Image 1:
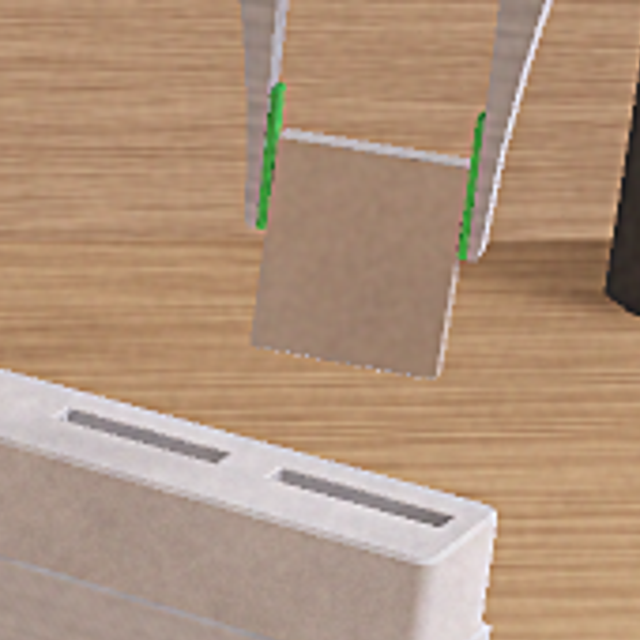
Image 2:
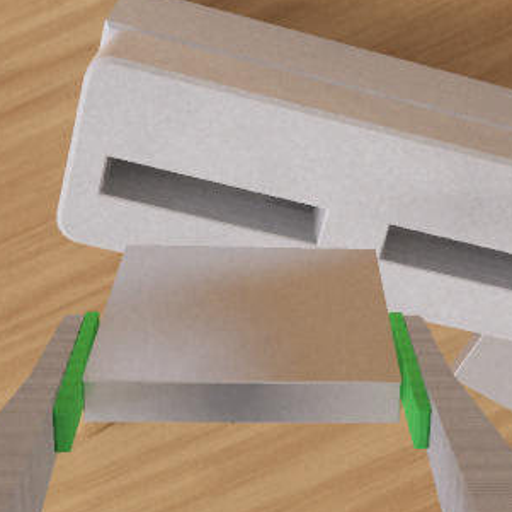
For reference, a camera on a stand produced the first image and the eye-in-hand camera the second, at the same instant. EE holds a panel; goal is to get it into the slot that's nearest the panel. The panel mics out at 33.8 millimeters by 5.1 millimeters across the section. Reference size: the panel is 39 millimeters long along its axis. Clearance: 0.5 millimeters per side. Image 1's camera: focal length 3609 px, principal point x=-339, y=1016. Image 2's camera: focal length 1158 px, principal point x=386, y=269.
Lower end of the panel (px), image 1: x=344, y=359
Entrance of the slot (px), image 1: x=359, y=496
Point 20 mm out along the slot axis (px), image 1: x=372, y=393
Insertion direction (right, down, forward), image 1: [-0.02, 0.85, 0.53]
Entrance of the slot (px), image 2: x=215, y=201
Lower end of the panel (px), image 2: x=252, y=263
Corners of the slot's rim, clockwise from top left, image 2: x=107, y=156, x=327, y=209, x=317, y=244, x=99, y=193
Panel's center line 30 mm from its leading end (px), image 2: x=245, y=365
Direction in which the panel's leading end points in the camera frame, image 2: [-0.08, -0.39, 0.92]
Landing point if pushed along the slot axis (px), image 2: x=252, y=205
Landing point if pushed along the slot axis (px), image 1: x=328, y=489
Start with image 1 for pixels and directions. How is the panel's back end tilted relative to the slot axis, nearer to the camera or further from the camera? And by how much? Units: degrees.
Further, 1°
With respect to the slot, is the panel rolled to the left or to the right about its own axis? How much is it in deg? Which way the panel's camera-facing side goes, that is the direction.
Right, 13°
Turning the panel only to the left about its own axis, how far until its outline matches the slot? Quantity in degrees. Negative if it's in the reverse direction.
13
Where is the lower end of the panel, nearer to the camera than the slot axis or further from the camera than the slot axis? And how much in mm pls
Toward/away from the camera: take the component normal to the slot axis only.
Further, 1.5 mm
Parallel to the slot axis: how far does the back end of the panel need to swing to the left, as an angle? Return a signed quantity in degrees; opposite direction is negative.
1
